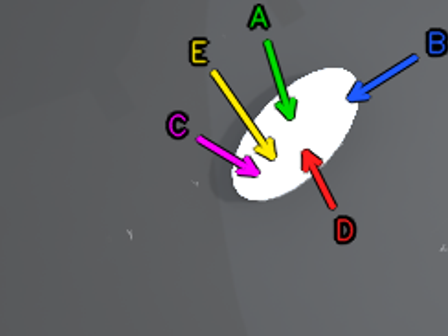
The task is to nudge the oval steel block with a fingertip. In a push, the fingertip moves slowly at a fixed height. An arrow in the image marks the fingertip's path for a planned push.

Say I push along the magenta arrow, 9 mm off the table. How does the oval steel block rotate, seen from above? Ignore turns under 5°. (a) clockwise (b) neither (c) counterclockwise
c
